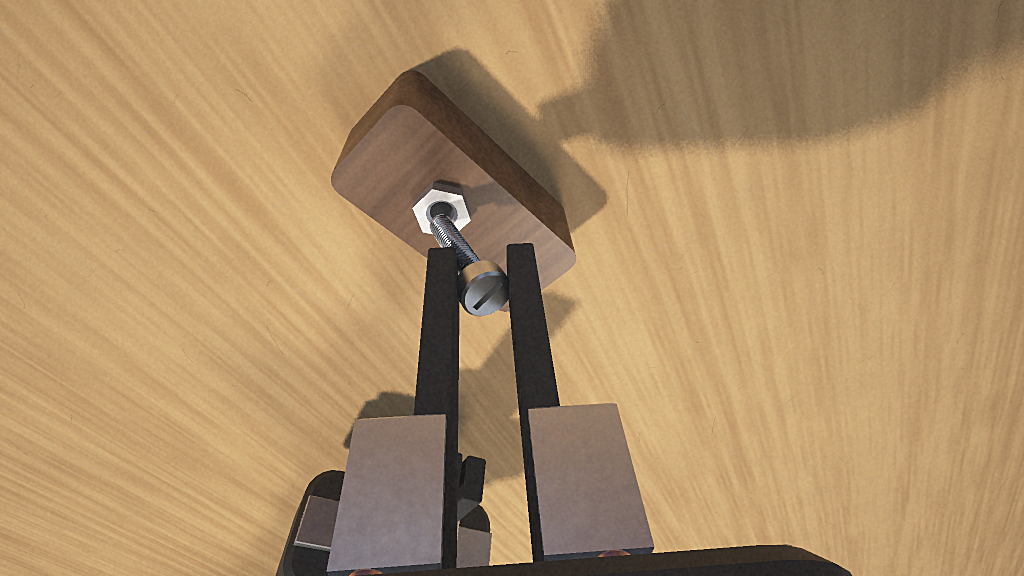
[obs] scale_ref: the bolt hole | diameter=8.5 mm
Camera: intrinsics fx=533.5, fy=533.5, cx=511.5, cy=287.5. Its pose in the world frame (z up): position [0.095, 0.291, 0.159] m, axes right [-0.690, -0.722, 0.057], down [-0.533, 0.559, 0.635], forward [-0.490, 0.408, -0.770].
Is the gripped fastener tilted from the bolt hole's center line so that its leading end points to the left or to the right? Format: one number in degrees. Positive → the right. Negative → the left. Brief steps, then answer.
Leading end at (440, 224)
30 mm back along its center line: (471, 270)
If it were straight, that would be at (435, 279)
The difference has a component of 34.8 px to the right
At about 3.4 px/mm, that's 34.8 / 3.4 = 10.2 mm
Its back end leans asin(10.2 / 30) = 20° that way, so its leading end points to the left
So: -20

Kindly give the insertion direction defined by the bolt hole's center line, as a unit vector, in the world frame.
[0.00, 0.00, -1.00]

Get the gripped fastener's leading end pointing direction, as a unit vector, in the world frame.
[0.21, 0.29, -0.93]

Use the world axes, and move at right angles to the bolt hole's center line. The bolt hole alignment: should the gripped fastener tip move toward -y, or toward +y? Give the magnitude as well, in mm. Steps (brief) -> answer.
Move to the right ≈ 0.3 mm, along [-0.79, -0.61, 0.00]
Move away from the viewer ≈ -0.5 mm, along [-0.61, 0.79, 0.00]
y: 0.3 × -0.61 + -0.5 × 0.79 = -0.6 mm
So: -y, 0.6 mm

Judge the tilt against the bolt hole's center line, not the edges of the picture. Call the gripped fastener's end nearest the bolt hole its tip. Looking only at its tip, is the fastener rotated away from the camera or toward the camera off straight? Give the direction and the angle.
Away from the camera, 6°
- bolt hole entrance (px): (441, 214)
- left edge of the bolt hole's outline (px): (429, 213)
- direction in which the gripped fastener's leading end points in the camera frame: [-0.40, -0.55, 0.73]
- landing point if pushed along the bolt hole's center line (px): (441, 215)
